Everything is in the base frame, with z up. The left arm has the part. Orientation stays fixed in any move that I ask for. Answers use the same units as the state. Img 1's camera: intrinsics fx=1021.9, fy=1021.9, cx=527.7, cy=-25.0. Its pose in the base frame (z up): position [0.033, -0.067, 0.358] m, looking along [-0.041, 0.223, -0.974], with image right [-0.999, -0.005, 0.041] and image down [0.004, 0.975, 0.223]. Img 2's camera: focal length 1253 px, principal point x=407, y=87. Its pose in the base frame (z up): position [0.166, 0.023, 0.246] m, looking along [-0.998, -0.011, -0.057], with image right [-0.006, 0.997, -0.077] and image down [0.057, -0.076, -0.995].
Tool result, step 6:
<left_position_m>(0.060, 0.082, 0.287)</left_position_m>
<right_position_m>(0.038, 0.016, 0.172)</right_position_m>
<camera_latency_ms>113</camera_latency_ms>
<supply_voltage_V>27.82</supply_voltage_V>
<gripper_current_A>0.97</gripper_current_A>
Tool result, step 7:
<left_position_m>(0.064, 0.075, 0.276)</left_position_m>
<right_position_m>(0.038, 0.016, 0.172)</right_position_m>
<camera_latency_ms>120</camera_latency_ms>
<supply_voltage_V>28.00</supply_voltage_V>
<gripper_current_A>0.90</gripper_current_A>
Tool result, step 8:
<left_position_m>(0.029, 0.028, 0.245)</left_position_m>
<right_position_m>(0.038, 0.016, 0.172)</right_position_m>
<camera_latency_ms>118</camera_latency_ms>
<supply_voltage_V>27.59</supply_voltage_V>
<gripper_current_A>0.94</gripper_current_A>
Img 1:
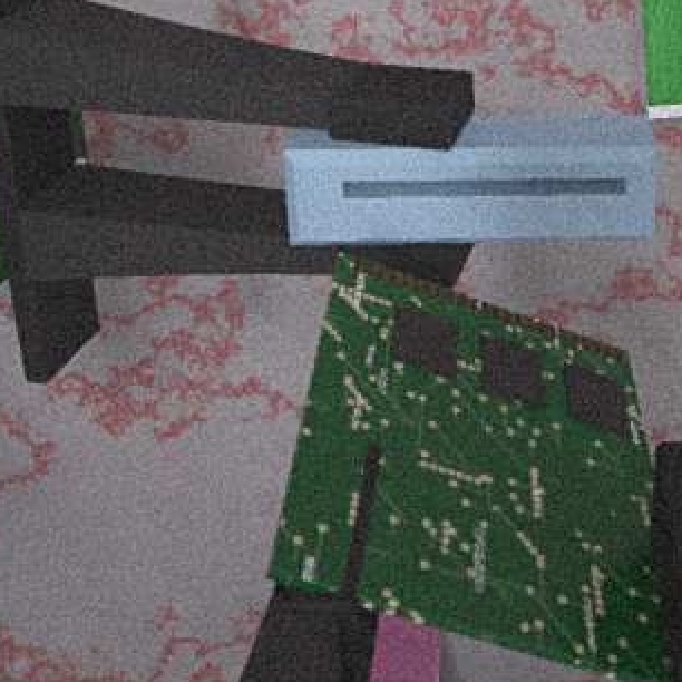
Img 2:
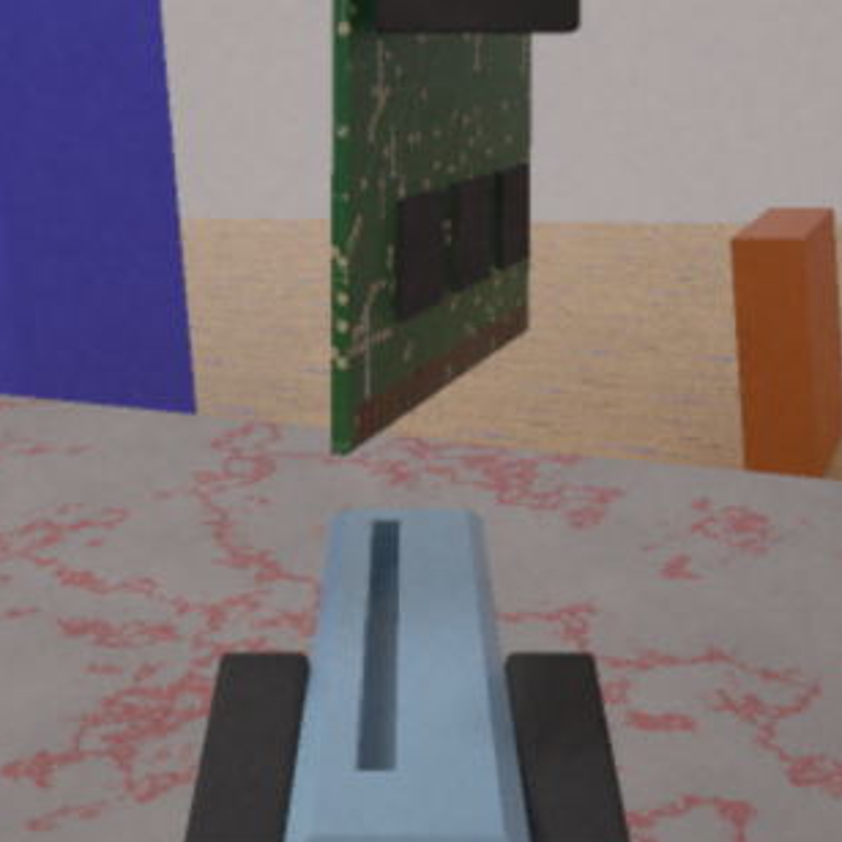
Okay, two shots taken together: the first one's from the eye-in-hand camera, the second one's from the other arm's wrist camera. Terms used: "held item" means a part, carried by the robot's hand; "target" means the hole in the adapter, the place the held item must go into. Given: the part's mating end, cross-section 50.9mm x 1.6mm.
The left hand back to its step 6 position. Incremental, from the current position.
(0.031, 0.054, 0.042)
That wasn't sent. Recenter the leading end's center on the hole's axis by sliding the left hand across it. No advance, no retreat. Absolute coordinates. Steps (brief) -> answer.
Now at (0.029, 0.028, 0.245)
Move by (0.000, -0.007, 0.001)
x: 0.029 + 0.000 = 0.029
y: 0.028 - 0.007 = 0.021
z: 0.245 + 0.001 = 0.246
Answer: (0.029, 0.021, 0.246)
